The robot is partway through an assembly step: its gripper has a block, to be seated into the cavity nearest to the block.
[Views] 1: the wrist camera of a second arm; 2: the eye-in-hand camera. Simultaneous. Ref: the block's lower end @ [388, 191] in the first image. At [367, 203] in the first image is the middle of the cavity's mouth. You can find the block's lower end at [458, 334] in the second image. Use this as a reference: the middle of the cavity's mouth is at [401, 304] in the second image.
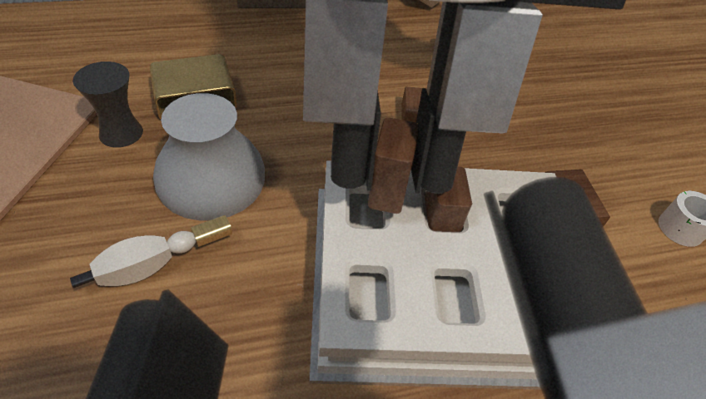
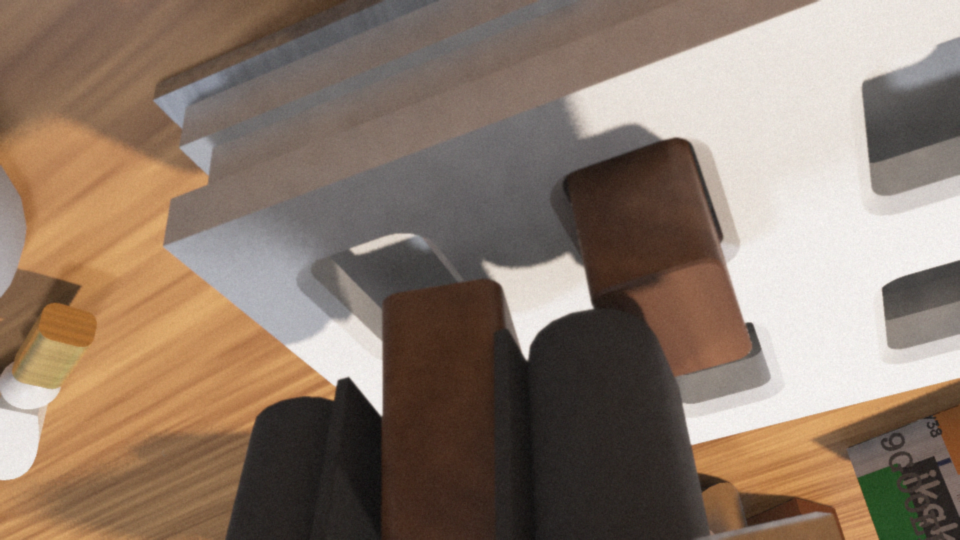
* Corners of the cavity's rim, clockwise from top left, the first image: [349, 182], [383, 184], [386, 226], [349, 224]
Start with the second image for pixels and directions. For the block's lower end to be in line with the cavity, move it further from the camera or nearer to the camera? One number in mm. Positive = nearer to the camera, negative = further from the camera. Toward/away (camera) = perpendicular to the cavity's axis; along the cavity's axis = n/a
-4.0
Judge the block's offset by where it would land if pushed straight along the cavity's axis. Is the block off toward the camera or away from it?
toward
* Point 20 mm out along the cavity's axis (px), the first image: [372, 172]
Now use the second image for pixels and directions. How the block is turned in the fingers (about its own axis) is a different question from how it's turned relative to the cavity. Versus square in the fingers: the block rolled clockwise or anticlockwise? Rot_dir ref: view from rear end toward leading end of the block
Clockwise
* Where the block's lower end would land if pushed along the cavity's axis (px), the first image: [385, 203]
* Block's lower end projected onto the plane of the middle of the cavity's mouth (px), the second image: [454, 283]
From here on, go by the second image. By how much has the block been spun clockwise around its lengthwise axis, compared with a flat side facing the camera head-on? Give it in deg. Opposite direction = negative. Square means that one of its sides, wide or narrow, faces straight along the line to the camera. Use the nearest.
-10.3
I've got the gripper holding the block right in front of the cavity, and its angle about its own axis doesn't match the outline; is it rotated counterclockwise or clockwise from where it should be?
It's rotated 12.5° clockwise from where it should be.
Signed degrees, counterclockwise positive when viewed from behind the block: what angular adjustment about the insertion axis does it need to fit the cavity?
+12.5
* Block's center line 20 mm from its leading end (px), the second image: [467, 490]
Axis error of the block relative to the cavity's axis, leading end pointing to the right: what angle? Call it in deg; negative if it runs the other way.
+1.1
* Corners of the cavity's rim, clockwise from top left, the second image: [300, 275], [413, 237], [490, 330], [391, 360]
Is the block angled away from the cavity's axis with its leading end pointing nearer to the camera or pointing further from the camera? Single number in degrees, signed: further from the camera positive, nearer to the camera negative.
-0.4
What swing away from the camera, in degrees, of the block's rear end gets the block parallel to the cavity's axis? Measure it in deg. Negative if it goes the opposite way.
-0.4
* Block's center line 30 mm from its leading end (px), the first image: [397, 139]
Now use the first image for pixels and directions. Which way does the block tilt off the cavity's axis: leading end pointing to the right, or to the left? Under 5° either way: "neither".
neither
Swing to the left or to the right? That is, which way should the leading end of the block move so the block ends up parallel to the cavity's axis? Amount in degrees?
Left, 1.2°
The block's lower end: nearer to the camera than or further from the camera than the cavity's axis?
Further
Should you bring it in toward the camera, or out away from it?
In toward the camera
